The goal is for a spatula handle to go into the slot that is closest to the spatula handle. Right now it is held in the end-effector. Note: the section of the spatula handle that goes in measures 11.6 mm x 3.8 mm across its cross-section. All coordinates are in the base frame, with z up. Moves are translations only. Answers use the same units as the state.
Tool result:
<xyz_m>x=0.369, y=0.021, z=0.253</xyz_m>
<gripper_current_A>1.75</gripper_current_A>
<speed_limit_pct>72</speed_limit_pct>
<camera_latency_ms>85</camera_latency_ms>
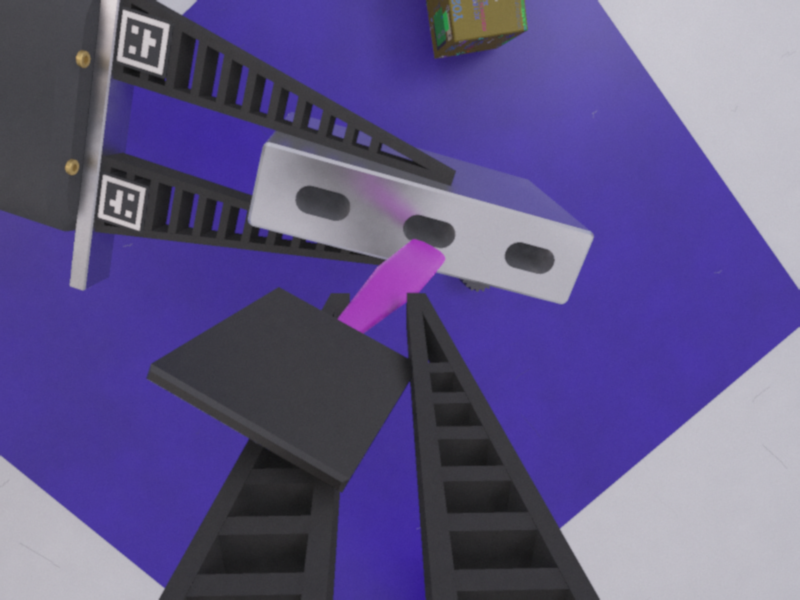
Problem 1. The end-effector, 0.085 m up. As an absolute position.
x=0.369, y=0.021, z=0.338
